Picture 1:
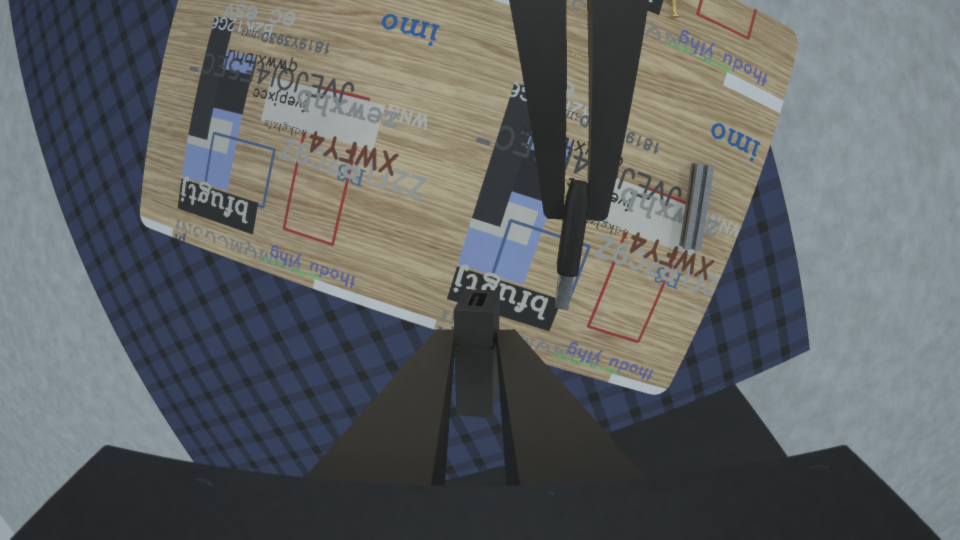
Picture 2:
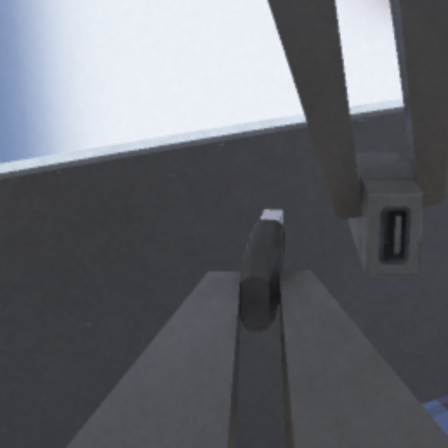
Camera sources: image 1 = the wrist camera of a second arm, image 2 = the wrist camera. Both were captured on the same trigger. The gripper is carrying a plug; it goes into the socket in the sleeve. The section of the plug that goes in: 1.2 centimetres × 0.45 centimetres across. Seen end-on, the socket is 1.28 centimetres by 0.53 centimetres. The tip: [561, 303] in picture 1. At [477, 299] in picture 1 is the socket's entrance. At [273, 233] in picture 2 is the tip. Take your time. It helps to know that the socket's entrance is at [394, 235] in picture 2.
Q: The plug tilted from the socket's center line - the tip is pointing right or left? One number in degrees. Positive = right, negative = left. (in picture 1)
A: -6
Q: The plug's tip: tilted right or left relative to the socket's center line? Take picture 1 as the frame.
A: left
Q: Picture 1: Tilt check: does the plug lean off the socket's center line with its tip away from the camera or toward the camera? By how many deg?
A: 0°
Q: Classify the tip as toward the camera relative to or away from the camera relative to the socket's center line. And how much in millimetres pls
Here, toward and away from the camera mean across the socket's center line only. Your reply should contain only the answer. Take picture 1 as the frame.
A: 2.7 mm toward
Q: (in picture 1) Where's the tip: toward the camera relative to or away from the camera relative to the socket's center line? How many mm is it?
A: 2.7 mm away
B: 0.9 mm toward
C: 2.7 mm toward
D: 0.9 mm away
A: C
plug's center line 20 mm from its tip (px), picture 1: [570, 246]
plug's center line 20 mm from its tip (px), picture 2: [265, 263]
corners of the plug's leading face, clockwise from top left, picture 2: [263, 209], [282, 209], [282, 257], [263, 256]
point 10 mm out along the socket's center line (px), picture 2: [401, 250]
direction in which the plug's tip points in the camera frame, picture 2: [0.08, -0.27, 0.96]
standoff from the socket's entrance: 0.4 mm
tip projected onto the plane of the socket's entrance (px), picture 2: [273, 233]
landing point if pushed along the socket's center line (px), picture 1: [561, 303]
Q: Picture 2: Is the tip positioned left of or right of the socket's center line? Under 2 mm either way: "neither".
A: left
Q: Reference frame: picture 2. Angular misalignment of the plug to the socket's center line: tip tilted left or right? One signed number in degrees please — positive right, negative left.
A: 5
